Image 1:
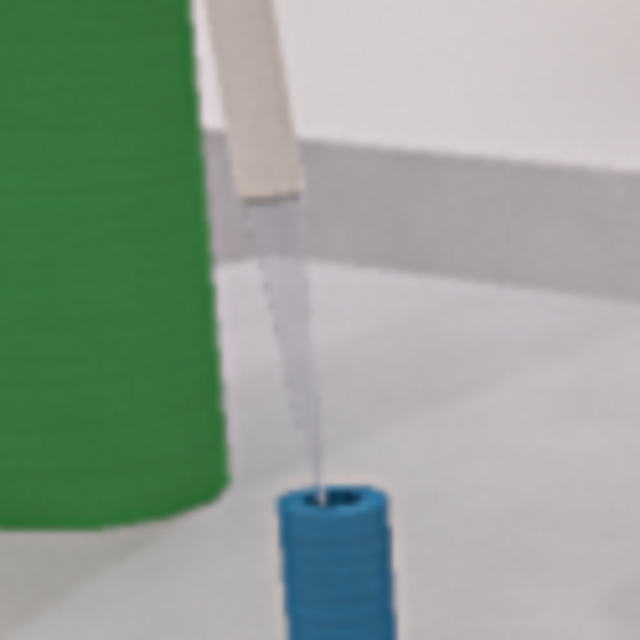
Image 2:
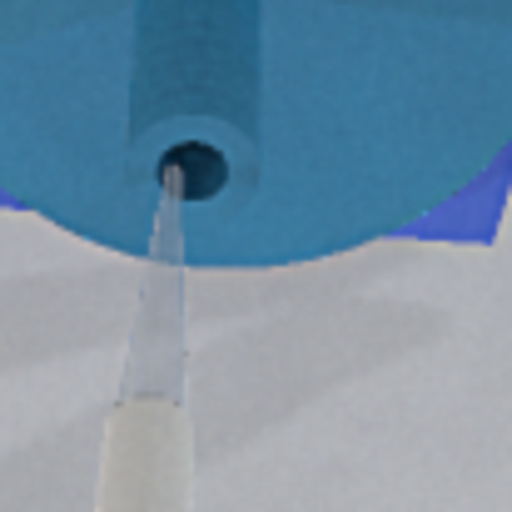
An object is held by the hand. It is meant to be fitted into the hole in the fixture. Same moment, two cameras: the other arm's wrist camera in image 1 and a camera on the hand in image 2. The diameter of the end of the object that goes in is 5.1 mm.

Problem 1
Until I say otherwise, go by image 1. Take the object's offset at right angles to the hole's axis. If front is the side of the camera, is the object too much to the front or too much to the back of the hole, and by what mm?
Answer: Too much to the front, 1.0 mm.
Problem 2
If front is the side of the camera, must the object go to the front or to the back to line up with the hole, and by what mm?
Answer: To the back, 1.0 mm.
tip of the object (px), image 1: x=322, y=500
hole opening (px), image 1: x=333, y=499
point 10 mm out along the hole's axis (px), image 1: x=326, y=395
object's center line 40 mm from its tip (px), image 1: x=249, y=65
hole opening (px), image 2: x=192, y=172
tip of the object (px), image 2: x=173, y=171
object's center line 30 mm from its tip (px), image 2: x=148, y=443
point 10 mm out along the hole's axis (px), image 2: x=189, y=263
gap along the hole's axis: 0.2 mm
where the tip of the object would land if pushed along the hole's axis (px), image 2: x=173, y=169
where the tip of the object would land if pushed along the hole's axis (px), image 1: x=322, y=502
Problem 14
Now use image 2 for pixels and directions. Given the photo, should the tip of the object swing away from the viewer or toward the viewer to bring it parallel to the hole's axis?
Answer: toward
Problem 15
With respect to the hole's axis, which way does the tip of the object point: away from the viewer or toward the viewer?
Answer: away
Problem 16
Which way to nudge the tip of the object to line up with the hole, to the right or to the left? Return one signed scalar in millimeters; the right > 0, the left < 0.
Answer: 1.4
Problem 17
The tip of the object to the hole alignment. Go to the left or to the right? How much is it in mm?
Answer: right, 1.4 mm
